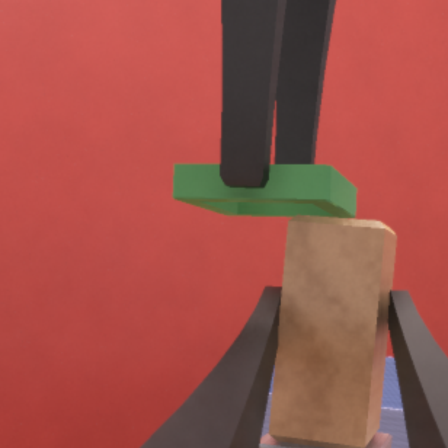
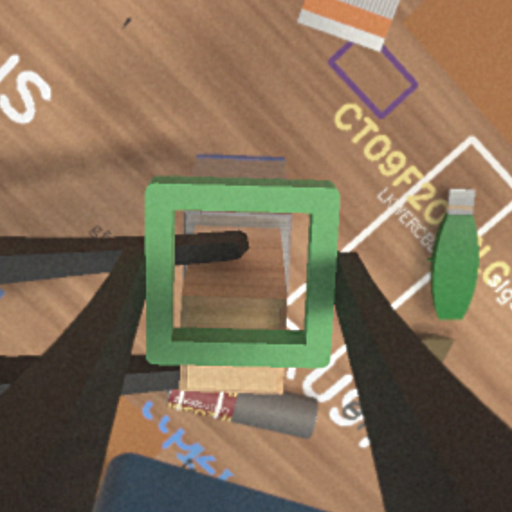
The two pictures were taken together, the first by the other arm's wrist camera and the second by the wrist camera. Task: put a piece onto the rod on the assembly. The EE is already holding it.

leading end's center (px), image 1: (271, 209)
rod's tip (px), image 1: (346, 221)
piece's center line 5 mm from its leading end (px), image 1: (272, 185)
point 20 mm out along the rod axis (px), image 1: (355, 123)
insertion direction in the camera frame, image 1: [-0.09, 1.00, 0.00]
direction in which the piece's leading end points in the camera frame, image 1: [-0.04, 1.00, -0.02]
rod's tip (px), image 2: (232, 349)
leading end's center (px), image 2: (240, 266)
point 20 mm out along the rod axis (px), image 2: (230, 405)
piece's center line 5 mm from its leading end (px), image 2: (240, 275)
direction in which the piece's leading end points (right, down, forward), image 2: [-0.01, -0.27, 0.96]
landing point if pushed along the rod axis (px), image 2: (240, 263)
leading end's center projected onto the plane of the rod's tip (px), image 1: (270, 216)

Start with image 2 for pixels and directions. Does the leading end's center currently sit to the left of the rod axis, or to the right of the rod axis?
right

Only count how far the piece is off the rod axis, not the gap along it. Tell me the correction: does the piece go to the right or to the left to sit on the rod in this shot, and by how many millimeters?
To the left, 0.9 millimeters

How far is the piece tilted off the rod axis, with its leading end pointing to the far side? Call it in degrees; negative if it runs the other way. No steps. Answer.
3

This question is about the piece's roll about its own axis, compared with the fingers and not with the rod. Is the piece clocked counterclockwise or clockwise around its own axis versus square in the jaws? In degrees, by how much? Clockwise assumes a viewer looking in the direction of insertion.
0 degrees

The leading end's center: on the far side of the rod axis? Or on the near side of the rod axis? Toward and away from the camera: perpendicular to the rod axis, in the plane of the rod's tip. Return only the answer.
near side

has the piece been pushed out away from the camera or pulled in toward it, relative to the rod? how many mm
pulled in toward the camera, 16.2 mm

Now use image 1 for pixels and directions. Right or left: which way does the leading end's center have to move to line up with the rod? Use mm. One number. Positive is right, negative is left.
15.4
